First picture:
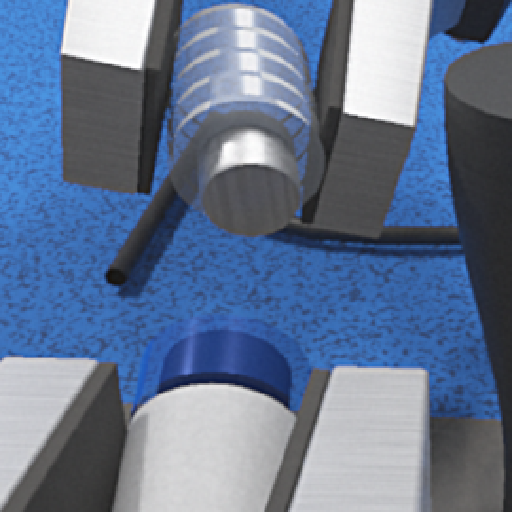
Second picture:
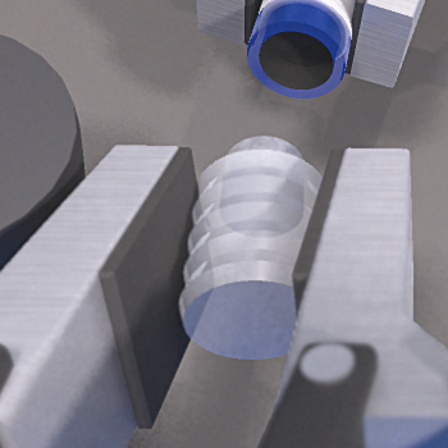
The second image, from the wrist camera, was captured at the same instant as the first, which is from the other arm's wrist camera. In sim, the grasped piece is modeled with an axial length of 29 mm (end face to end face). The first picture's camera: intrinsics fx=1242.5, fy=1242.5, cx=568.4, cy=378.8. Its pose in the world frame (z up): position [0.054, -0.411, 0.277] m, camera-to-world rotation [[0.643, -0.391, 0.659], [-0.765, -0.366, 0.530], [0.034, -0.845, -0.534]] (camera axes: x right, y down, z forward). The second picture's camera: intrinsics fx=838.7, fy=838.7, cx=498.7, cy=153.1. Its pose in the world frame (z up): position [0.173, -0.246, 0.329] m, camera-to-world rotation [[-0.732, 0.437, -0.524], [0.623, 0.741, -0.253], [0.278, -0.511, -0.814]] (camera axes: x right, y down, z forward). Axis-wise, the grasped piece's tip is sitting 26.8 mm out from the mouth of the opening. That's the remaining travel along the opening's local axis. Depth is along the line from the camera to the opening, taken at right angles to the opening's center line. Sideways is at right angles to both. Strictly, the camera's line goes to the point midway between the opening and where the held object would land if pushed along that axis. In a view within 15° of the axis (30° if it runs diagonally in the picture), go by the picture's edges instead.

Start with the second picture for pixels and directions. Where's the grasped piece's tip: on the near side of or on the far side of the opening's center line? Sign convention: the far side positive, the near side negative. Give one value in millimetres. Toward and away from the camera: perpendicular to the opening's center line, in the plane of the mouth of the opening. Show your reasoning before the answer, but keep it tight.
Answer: The second picture: leading end at (265, 162), opening at (296, 61)
The first picture: leading end at (251, 200), opening at (227, 375)
Let g be the gap along the axis, d the offset away from the second picture's camera, and s the offset to the right in the second picture
s ≈ -0.7 mm
In the second picture it looks 15.9 mm out along the axis: 0.63 g + 0.77 d = 15.9
In the first picture it looks 20.4 mm out along the axis: 0.72 g - 0.66 d - 0.2 s = 20.4
Solving: g = 26.9 mm, d = -1.4 mm
Answer: -1.4
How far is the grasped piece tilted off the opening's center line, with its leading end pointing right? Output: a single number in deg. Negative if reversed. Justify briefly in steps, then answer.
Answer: Leading end at (265, 162)
20 mm back along its center line: (258, 267)
If it were straight, that would be at (237, 268)
The difference has a component of 20.3 px right
At about 7.78 px/mm, that's 20.3 / 7.78 = 2.6 mm
Its rear end leans asin(2.6 / 20) = 7° that way, so its leading end points left
Answer: -7
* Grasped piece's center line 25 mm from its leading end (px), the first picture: (238, 77)
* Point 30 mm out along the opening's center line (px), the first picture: (250, 194)
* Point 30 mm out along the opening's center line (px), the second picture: (264, 185)
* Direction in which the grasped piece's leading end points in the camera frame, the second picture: [-0.15, -0.69, 0.71]
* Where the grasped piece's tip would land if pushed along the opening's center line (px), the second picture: (294, 53)
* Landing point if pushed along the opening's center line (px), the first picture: (231, 364)
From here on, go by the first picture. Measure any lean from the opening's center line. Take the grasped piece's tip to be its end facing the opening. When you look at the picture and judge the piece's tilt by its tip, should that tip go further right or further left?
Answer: The tip should go further left.
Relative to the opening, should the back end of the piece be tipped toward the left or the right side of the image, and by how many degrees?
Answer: Toward the right side, 8 degrees
